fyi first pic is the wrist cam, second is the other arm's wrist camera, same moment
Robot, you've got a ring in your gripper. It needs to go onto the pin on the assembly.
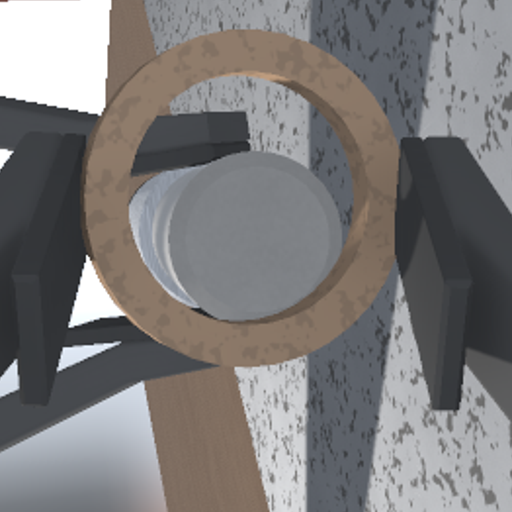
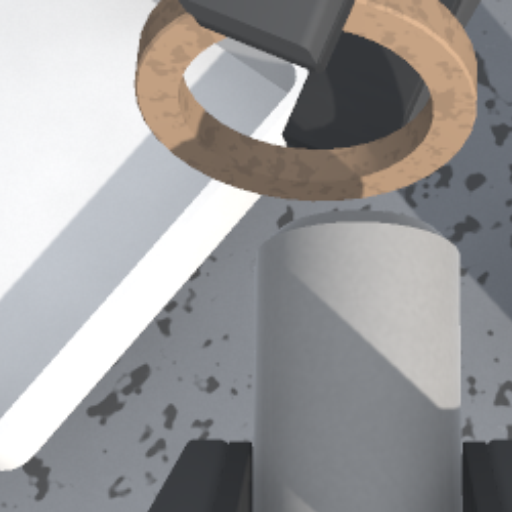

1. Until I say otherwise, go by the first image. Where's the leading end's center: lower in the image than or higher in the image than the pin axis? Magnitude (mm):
Higher, 4.9 mm
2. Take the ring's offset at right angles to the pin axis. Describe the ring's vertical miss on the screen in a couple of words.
Too far up
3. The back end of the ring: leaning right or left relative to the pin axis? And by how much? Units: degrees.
Right, 10°
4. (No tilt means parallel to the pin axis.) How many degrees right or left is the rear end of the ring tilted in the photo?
10° right.
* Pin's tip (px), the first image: [258, 239]
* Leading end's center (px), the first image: [240, 198]
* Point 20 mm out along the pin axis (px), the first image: [284, 244]
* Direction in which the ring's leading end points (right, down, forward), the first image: [-0.29, 0.00, 0.96]
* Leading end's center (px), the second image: [306, 111]
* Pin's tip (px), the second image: [357, 240]
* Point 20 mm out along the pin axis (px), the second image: [357, 65]
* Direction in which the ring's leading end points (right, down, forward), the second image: [-0.04, 0.95, -0.31]
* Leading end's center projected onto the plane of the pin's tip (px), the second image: [305, 230]
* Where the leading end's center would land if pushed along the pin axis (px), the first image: [227, 199]
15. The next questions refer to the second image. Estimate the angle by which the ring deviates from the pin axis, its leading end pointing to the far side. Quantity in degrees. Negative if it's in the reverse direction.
-10
